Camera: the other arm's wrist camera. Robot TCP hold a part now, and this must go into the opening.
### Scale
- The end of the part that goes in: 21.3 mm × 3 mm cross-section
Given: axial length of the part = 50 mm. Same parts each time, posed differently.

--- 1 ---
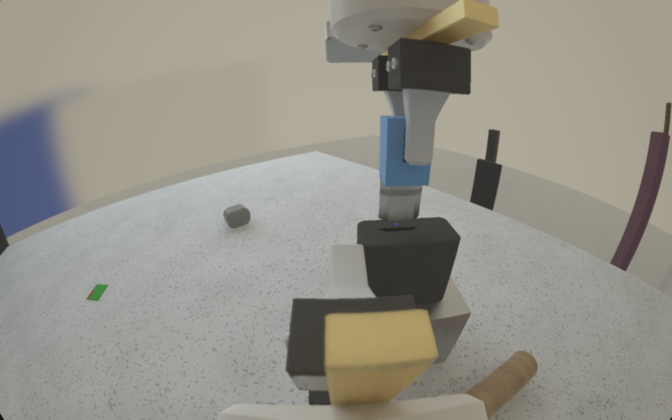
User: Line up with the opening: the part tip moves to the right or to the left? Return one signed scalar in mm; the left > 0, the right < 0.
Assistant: 0.0

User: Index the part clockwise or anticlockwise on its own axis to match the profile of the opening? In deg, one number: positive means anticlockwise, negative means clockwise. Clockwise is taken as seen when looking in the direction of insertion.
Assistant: 0

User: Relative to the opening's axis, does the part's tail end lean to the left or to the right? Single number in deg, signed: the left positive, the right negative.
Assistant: 0

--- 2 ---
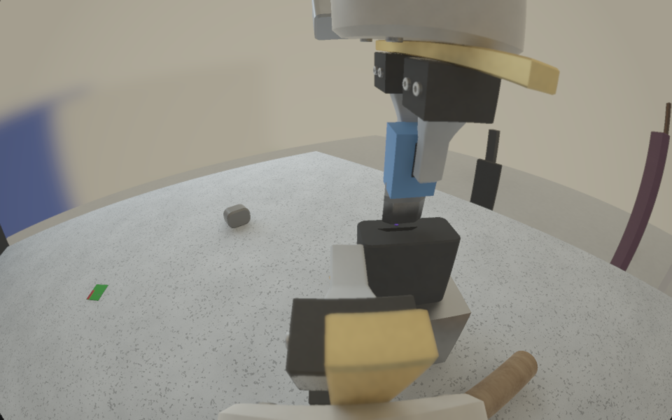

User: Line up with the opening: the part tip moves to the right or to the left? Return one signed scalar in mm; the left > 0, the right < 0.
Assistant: 1.6

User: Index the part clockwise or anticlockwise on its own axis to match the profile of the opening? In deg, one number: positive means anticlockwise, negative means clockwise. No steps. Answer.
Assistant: -2

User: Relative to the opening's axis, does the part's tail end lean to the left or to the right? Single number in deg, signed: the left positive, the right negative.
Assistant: -3

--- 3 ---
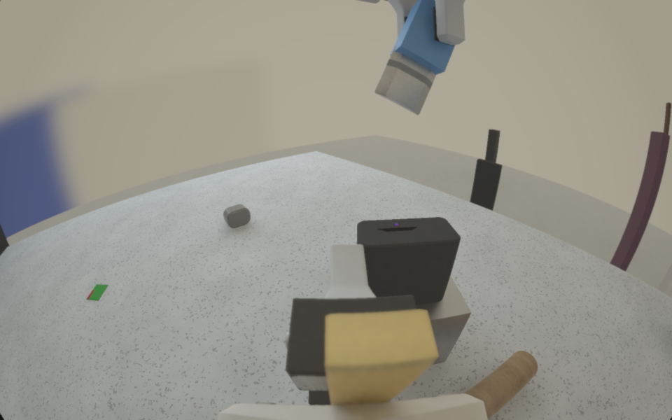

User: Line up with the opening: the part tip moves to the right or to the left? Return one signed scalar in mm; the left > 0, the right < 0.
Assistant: -3.6

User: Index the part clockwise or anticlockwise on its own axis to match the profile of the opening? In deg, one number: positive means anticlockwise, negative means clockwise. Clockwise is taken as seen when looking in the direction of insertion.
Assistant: -2

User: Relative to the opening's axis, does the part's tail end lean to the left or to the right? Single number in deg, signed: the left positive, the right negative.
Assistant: -22

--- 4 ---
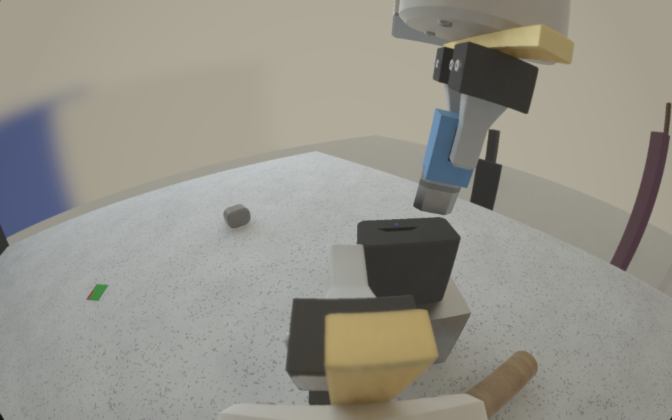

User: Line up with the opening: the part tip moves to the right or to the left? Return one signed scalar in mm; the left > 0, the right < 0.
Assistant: 16.2

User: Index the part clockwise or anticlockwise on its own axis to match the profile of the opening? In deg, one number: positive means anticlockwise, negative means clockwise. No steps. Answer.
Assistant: 13

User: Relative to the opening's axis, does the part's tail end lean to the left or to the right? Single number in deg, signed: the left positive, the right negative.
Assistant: -9

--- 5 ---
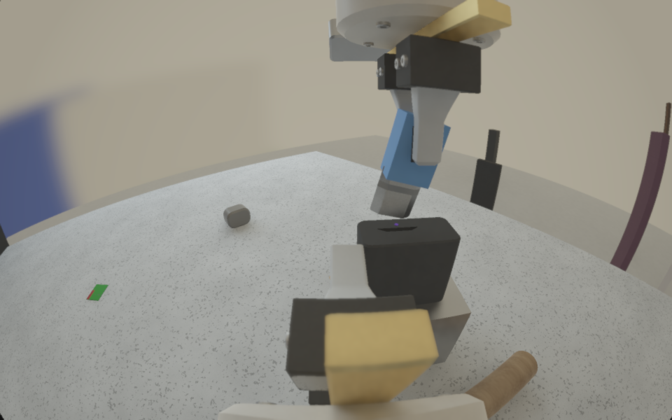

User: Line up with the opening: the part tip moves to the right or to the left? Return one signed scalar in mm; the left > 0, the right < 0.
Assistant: -4.9

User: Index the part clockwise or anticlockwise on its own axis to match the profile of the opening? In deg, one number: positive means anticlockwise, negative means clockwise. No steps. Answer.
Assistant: 0

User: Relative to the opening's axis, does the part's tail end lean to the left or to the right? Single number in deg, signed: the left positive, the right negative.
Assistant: -15

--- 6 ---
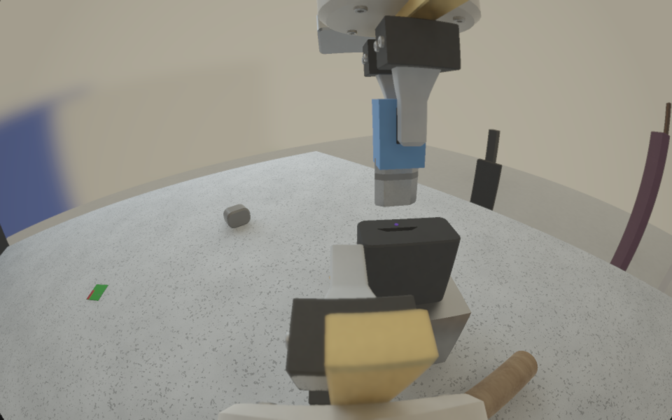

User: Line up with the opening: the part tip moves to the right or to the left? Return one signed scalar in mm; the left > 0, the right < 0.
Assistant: -2.2

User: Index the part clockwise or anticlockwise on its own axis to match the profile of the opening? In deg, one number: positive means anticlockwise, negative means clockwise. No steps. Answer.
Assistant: -1

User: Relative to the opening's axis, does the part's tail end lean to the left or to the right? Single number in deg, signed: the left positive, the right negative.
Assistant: 2

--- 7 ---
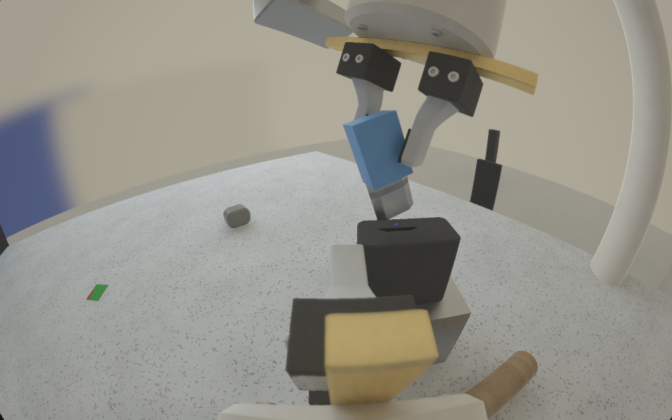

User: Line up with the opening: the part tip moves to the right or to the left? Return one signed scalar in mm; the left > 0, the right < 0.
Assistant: -1.4

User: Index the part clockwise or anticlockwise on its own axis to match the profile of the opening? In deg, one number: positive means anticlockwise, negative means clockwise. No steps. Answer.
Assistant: -13

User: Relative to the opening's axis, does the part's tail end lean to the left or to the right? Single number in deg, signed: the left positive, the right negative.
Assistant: 17

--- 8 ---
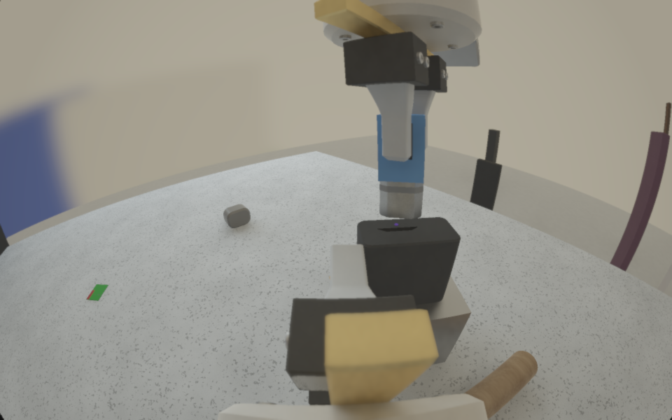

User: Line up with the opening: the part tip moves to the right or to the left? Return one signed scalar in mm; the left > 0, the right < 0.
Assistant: 0.2

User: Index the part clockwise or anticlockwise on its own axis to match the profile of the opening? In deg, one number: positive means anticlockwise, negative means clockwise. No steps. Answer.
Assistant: 19

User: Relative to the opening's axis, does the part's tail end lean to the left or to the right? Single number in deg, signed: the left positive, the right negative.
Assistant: 3
